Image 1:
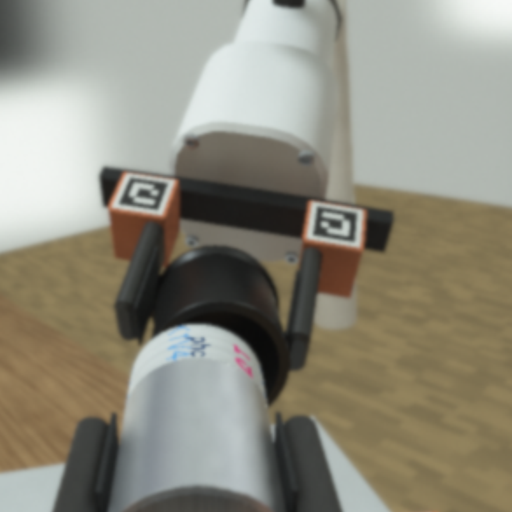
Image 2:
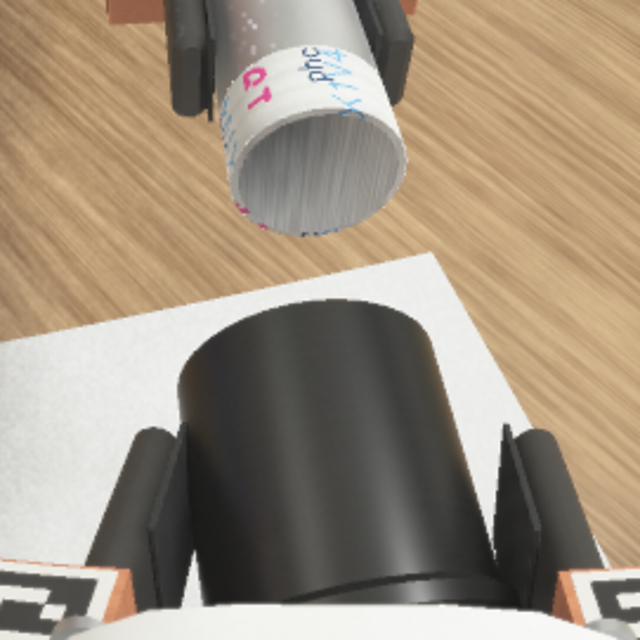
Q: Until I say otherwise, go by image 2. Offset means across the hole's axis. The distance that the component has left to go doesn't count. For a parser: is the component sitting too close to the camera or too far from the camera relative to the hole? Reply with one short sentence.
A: It is too close to the camera.
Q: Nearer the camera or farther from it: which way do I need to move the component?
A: Farther from it.
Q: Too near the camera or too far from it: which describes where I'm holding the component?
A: Too near the camera.
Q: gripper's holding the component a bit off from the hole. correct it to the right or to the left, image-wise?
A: to the left
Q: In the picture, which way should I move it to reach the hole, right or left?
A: left
